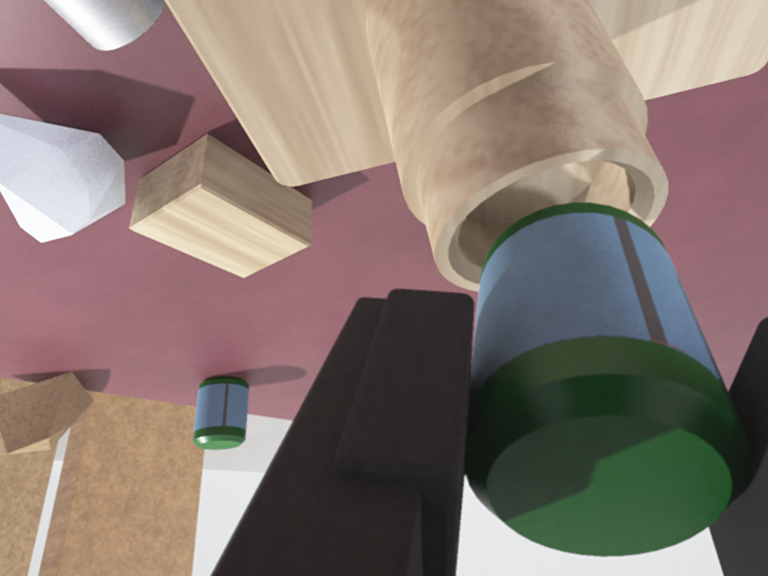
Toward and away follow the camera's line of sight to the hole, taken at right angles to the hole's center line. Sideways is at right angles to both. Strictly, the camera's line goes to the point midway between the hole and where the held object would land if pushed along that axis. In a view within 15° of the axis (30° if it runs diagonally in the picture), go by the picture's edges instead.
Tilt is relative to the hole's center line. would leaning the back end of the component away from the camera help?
yes
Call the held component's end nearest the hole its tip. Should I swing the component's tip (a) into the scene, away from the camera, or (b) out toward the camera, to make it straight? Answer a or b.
b
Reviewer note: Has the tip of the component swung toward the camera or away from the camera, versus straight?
The tip has swung 30.8° away from the camera.
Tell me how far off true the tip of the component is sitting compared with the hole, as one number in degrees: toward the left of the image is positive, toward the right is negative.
-7.3°
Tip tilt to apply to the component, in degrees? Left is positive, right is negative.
+7.3°
